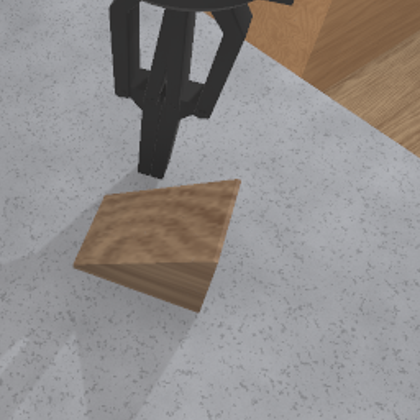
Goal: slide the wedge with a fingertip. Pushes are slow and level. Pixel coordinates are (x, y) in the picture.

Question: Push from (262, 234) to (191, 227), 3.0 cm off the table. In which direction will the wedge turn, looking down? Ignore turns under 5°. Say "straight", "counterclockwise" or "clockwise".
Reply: straight
